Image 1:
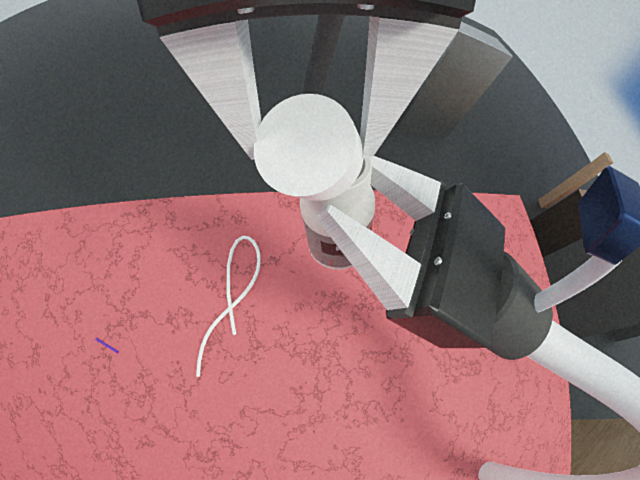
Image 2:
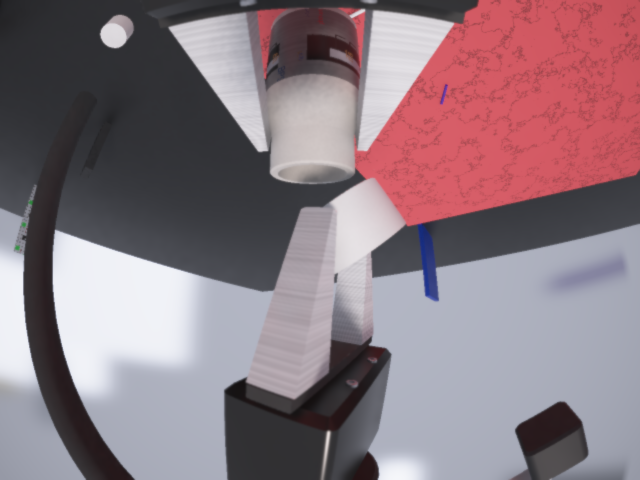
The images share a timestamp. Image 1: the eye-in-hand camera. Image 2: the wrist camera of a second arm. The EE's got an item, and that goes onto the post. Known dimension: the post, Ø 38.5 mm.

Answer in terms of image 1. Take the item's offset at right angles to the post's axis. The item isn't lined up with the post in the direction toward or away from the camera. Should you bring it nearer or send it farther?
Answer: Farther
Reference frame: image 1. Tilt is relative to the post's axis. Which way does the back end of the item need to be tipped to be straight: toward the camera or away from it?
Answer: The back end needs to be tipped away from the camera.
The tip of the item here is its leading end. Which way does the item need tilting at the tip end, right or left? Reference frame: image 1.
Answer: Left
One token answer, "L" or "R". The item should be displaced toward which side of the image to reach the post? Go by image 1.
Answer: R
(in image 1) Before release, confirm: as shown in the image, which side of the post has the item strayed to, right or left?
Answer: Left
